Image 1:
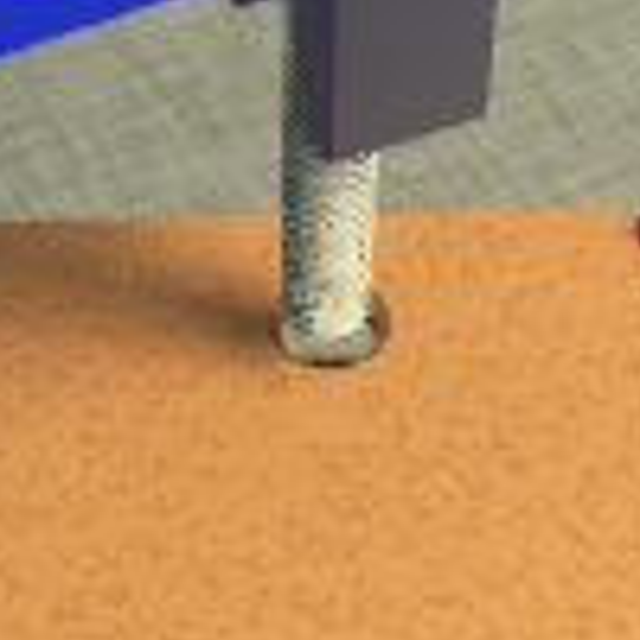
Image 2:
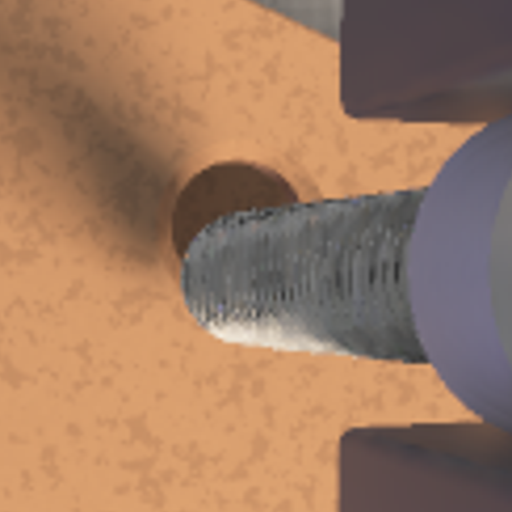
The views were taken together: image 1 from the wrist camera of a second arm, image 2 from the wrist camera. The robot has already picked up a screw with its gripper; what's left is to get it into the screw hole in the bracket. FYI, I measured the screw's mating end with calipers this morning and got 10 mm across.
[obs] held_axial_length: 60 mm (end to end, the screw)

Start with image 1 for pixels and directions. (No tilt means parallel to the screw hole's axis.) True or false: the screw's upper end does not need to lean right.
true

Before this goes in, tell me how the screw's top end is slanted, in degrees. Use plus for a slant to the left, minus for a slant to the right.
-2°

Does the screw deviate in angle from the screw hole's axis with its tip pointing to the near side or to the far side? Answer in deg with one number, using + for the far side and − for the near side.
-1

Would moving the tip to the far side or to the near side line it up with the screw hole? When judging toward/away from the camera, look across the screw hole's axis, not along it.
Far side

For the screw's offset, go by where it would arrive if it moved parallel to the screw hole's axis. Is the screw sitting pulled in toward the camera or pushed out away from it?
Pulled in toward the camera, 5 mm.
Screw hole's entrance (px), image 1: (329, 322)
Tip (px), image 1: (324, 309)
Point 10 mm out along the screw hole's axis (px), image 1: (327, 266)
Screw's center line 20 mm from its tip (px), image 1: (328, 185)
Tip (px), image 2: (242, 277)
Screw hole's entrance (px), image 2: (244, 226)
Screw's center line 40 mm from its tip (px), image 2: (465, 274)
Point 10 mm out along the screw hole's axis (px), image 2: (277, 223)
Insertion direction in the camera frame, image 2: [-0.43, 0.06, 0.90]
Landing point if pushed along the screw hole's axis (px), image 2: (217, 277)
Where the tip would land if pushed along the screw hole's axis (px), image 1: (325, 353)
